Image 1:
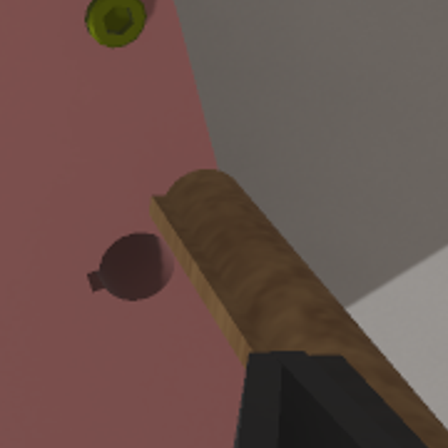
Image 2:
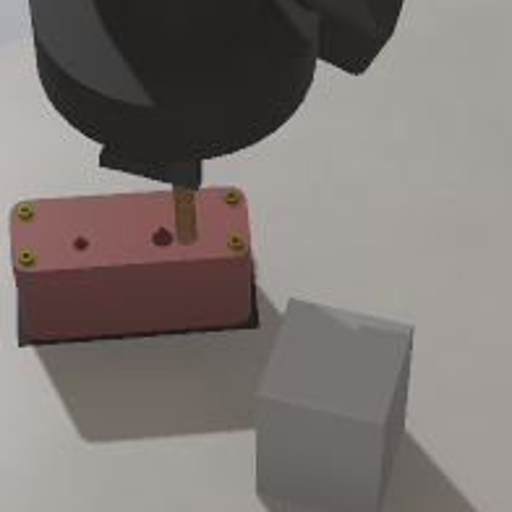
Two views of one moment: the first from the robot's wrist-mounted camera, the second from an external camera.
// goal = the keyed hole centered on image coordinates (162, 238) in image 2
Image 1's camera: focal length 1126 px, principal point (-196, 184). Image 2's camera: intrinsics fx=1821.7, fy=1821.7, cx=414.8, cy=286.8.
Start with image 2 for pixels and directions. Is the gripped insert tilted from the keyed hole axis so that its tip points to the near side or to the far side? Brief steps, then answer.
If it were straight, the gripped insert would be seen about 35° from end-on
It's seen about 38° from end-on
Its back end leans 38 - 35 = 3° to the far side, so its tip points to the near side
Answer: Near side

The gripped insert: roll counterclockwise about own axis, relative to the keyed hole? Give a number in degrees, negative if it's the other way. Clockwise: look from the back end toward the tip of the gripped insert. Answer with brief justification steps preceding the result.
Across its tip, its midline runs from (177, 236) to (196, 240)
Matched to the keyed hole, that would run from (176, 238) to (196, 237)
So it's rolled about 21° clockwise
Answer: -21

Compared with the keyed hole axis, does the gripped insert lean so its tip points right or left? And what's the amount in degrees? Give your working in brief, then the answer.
Tip at (186, 238)
20 mm back along its center line: (184, 201)
If it were straight, that would be at (184, 204)
The difference has a component of 0.3 px left
At about 2.99 px/mm, that's 0.3 / 2.99 = 0.1 mm
Its back end leans asin(0.1 / 20) = 0° that way
Answer: 0°

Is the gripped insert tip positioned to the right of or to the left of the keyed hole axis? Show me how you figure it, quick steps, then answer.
Tip at (186, 238), keyed hole at (162, 238)
Gap along the axis ≈ 7.5 mm
Pushed straight in, it lands at (187, 250)
Its miss has a component of 23.9 px right
Scale that way ≈ 2.88 px/mm
Offset = 23.9 / 2.88 = 8.3 mm
Answer: Right

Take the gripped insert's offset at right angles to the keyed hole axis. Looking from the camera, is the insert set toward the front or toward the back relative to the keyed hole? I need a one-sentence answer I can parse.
It is set toward the front.
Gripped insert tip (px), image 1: (201, 204)
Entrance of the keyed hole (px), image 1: (137, 267)
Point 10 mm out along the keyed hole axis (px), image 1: (169, 314)
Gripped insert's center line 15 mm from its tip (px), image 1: (259, 282)
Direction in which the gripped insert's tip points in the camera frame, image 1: [0.03, -0.38, 0.92]
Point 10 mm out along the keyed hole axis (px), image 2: (161, 221)
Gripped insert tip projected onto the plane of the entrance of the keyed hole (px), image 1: (174, 174)
